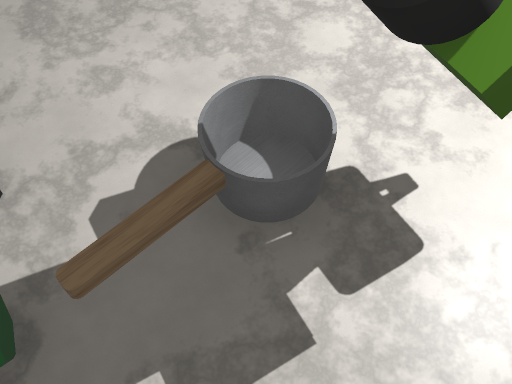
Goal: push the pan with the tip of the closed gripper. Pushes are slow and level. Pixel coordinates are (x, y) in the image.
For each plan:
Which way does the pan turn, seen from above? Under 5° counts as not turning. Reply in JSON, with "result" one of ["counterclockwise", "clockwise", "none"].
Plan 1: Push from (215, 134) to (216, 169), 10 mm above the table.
{"result": "counterclockwise"}
